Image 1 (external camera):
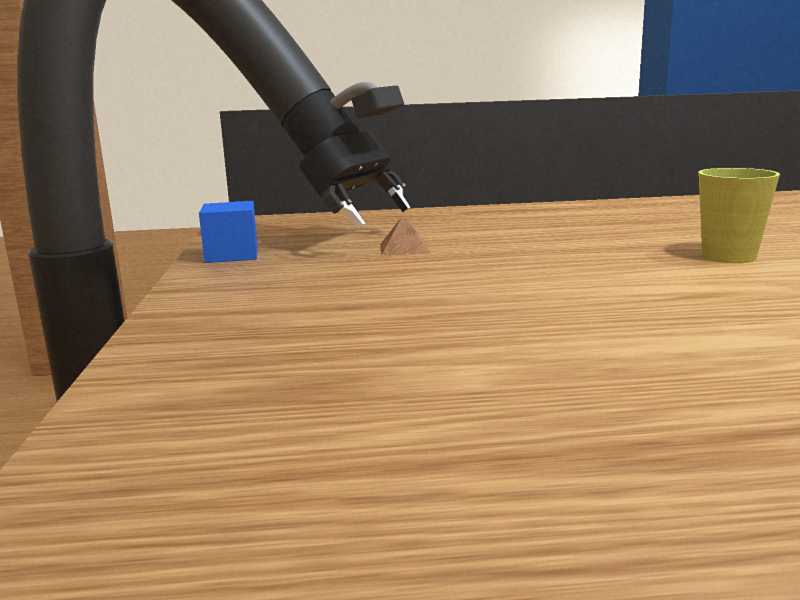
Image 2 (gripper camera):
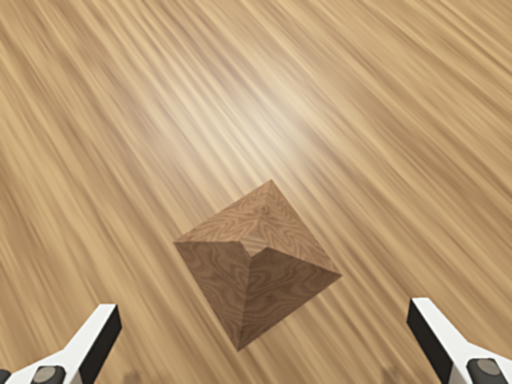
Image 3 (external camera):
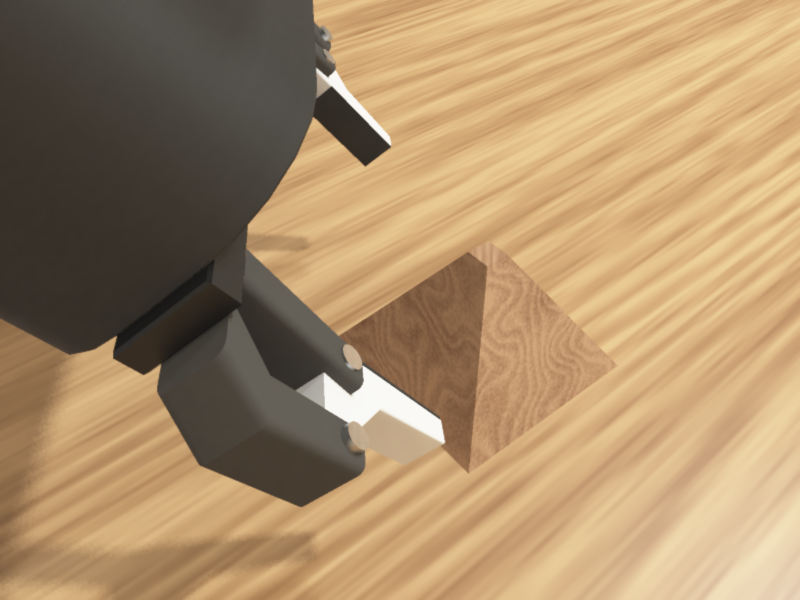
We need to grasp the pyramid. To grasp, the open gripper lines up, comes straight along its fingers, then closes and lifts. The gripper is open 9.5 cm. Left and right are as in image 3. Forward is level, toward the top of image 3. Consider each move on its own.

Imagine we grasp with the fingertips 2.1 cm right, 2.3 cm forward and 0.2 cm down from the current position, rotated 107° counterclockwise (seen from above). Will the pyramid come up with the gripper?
No

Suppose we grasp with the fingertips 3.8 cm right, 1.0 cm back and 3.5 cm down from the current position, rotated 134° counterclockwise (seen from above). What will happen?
A finger hits the table on the way in.

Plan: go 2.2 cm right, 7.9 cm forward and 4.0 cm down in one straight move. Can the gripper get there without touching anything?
No.

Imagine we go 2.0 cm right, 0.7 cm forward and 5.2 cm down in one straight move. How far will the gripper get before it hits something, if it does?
About 3.7 cm
